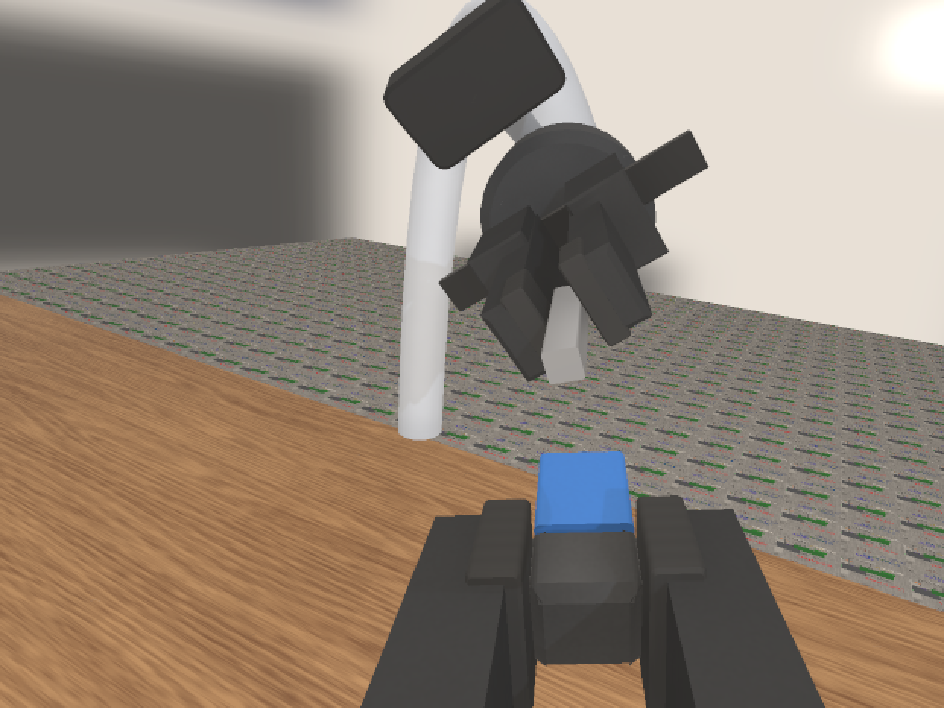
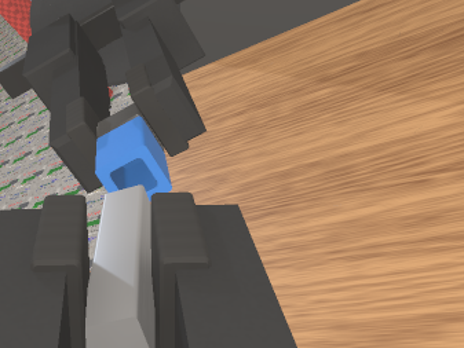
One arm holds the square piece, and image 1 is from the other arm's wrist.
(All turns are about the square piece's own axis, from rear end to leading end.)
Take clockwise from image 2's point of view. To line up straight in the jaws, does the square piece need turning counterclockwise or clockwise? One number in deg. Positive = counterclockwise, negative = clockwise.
-18

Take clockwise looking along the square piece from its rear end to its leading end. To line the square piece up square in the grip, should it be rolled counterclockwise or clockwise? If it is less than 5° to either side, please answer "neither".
Clockwise

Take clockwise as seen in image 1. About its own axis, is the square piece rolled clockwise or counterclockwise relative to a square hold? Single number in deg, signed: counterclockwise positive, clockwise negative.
-18
